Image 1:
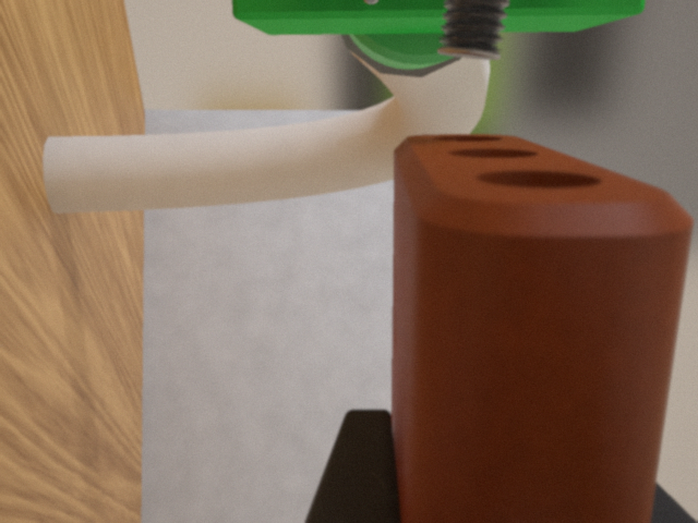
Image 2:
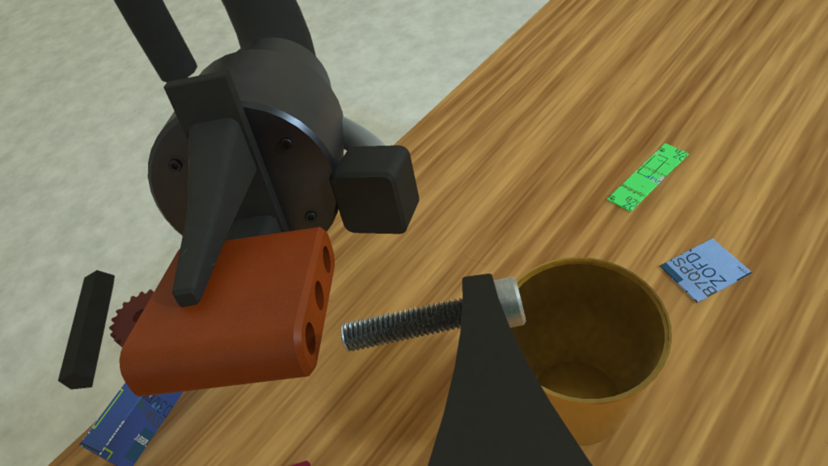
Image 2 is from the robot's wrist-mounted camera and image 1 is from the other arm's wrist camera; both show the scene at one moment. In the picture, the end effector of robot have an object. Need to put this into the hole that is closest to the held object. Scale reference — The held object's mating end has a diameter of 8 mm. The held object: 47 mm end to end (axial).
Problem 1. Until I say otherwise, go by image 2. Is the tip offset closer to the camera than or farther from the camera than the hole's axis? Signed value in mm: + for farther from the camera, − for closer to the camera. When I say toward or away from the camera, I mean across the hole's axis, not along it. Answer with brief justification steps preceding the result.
Image 2: tip at (345, 337), hole at (310, 338)
Image 1: tip at (468, 56), hole at (466, 138)
Let g be the gap along the axis, d the offset away from image 2's camera, and s the offset downward in image 2
s ≈ 0.9 mm
In image 2 it looks 9.1 mm out along the axis: 0.96 g + 0.29 d = 9.1
In image 1 it looks -0.2 mm across the axis (right is positive): -0.58 d - 0.81 s = -0.2
Solving: g = 9.8 mm, d = -0.9 mm
So: -0.9
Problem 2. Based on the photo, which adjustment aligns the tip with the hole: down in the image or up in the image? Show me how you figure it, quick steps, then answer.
Tip at (345, 337), hole at (310, 338)
Gap along the axis ≈ 9.8 mm
Pushed straight in, it lands at (309, 342)
Its miss has a component of 3.5 px down in the image
Scale that way ≈ 3.8 px/mm
Offset = 3.5 / 3.8 = 0.9 mm
So: up
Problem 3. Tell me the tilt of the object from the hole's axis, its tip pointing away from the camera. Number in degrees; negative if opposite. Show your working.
If it were straight, the object would be seen about 76° from end-on
It's seen about 72° from end-on
Its back end leans 76 - 72 = 4° closer to the camera, so its tip points farther from the camera
So: +4
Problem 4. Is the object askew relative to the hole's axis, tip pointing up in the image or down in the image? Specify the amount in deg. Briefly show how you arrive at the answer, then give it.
Tip at (345, 337)
30 mm back along its center line: (456, 313)
If it were straight, that would be at (458, 323)
The difference has a component of 9.7 px up in the image
At about 3.94 px/mm, that's 9.7 / 3.94 = 2.5 mm
Its back end leans asin(2.5 / 30) = 5° that way, so its tip points down in the image
So: 5° down
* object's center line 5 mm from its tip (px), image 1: (474, 13)
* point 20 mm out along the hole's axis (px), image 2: (383, 329)
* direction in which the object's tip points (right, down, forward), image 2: [-0.96, 0.23, 0.16]
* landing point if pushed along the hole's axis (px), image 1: (465, 137)
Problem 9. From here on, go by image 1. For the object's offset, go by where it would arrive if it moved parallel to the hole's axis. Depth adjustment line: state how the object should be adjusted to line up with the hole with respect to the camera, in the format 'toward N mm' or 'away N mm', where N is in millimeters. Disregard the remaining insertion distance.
toward 1.3 mm
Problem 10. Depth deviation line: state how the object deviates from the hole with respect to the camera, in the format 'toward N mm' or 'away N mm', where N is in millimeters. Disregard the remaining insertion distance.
away 1.3 mm
